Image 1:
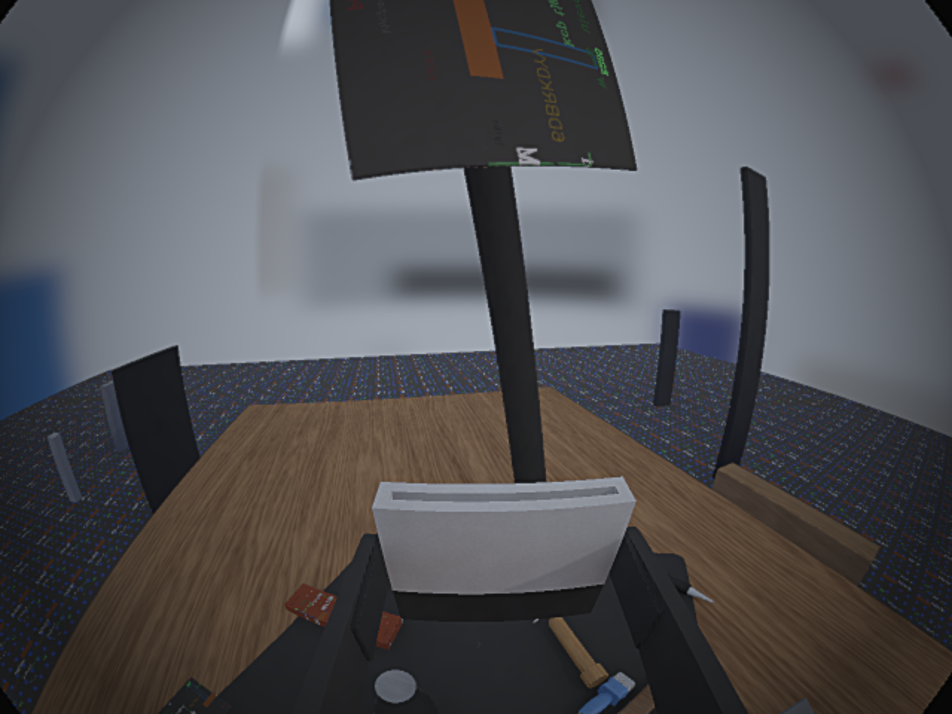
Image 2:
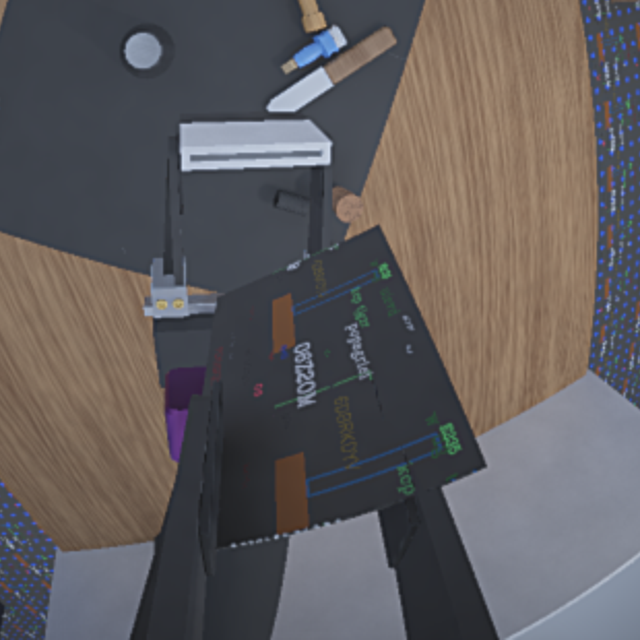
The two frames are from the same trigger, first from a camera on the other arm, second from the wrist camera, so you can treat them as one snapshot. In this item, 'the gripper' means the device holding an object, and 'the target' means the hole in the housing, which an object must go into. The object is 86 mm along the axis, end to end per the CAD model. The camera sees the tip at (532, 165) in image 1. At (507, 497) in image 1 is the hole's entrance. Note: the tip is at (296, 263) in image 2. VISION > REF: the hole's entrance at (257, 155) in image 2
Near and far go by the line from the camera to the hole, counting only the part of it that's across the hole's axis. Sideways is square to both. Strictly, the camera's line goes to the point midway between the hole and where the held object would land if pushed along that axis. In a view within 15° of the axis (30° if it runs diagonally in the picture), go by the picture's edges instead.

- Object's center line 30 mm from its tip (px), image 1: (496, 10)
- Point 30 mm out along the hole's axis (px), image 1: (514, 382)
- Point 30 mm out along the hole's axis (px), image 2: (270, 183)
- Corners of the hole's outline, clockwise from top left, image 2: (189, 154), (322, 150), (322, 156), (189, 161)
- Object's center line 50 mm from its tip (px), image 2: (309, 380)
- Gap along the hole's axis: 69.5 mm
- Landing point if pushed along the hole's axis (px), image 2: (259, 177)
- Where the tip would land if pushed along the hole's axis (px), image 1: (513, 525)
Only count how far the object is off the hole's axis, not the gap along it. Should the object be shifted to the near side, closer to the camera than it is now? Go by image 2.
Yes
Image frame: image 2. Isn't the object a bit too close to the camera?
No
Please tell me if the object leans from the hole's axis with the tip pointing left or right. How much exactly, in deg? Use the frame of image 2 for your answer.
Right, 9°
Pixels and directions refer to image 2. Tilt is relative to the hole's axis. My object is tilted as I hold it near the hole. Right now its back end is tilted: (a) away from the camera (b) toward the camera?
b
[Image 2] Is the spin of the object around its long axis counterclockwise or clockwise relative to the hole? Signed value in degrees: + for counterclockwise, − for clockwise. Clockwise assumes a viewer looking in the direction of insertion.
29
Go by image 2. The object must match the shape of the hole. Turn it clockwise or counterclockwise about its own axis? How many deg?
Clockwise, 29°
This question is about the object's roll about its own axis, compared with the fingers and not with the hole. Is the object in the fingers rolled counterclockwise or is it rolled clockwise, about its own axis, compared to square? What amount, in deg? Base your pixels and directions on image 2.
Counterclockwise, 29°
